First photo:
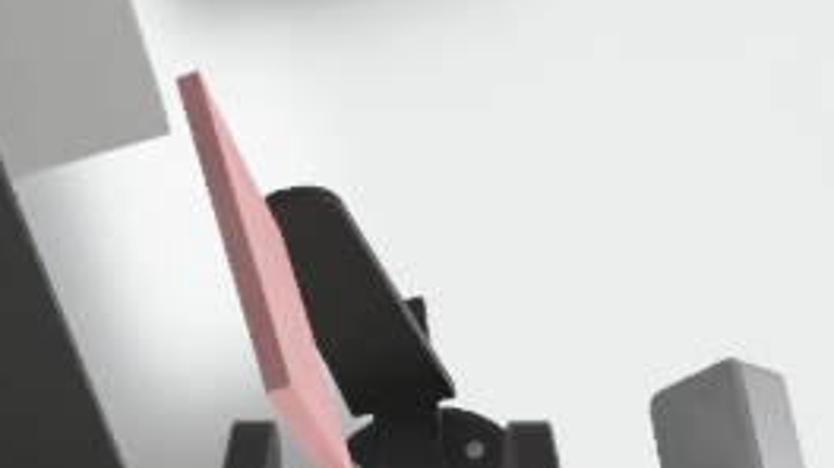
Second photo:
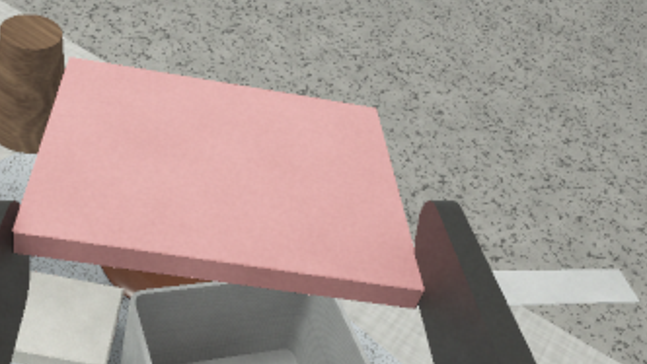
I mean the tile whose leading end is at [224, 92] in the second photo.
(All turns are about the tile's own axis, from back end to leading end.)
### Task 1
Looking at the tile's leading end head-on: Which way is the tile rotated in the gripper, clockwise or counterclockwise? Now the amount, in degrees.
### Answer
10.3° counterclockwise
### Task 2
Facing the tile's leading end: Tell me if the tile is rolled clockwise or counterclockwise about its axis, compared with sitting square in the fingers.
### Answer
counterclockwise
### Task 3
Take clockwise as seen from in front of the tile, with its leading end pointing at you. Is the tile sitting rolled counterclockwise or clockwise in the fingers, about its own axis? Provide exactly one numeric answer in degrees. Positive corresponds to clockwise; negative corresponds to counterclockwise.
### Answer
-10.3
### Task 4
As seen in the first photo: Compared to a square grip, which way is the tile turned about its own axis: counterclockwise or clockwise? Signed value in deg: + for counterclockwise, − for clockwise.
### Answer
10.3
